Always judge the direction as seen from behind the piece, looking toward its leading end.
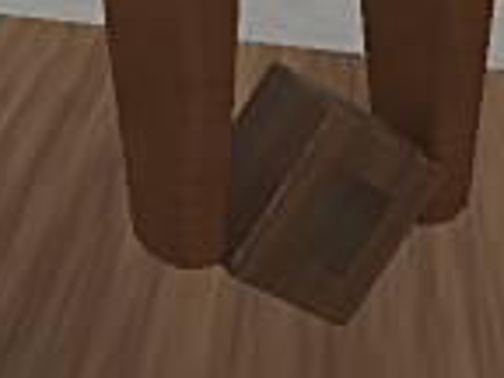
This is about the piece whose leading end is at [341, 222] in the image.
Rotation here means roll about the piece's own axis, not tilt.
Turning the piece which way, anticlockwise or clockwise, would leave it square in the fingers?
Clockwise
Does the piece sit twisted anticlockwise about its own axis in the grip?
Yes
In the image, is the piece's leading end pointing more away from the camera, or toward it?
Toward
